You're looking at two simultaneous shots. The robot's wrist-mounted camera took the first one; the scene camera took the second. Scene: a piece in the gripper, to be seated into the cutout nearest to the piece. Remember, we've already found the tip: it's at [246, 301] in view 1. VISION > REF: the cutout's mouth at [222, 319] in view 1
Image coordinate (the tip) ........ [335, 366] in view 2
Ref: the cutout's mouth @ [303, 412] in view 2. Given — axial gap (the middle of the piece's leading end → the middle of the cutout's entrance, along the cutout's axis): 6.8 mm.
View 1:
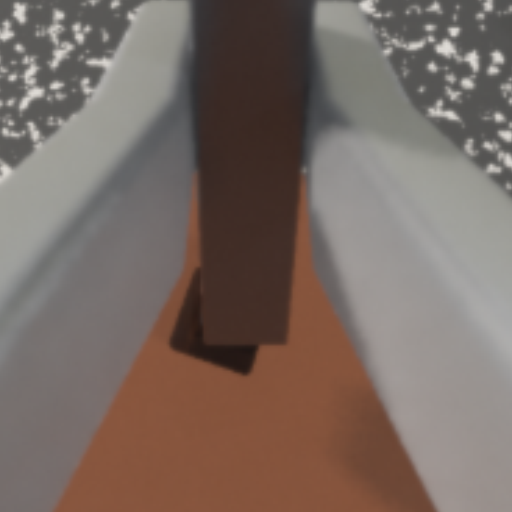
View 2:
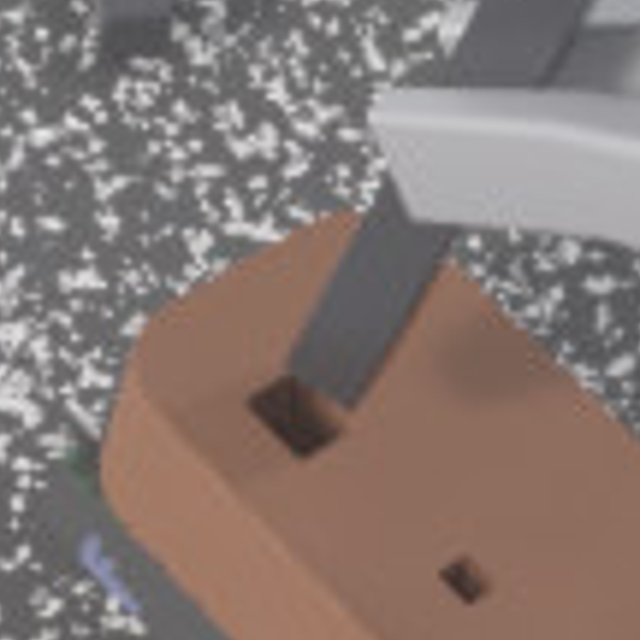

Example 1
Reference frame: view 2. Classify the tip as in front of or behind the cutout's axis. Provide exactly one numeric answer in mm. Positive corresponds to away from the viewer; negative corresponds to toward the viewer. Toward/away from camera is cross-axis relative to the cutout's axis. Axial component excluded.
2
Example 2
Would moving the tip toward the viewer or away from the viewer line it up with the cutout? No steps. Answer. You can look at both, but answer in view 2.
toward
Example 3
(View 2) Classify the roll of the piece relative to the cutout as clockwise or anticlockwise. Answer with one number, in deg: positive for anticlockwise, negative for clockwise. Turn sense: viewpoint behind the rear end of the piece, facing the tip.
18
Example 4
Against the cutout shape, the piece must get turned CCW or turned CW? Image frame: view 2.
CW
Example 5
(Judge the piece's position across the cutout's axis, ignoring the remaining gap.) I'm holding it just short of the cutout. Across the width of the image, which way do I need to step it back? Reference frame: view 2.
To the left.
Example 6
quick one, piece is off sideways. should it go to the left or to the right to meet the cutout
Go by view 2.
to the left
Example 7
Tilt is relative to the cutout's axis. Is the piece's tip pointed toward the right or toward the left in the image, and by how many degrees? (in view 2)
Toward the left, 5°
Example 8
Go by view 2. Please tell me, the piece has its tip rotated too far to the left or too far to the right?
Too far to the left.
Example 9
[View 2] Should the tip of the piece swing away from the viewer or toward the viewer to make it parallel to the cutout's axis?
toward
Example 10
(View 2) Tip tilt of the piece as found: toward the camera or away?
As found, the tip is tilted 3° away from the camera.
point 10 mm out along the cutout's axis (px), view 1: [224, 277]
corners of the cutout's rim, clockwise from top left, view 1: [196, 264], [275, 291], [249, 377], [166, 348]
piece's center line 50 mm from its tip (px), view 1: [250, 93]
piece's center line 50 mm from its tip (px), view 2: [481, 104]
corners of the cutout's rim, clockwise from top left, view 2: [241, 401], [305, 362], [365, 422], [301, 463]
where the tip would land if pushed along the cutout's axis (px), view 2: [321, 402]
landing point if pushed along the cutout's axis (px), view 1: [243, 328]
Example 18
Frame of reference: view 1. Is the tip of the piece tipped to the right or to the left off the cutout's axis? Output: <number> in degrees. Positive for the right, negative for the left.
1
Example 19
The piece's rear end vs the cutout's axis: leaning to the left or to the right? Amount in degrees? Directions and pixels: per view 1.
left, 1 degree
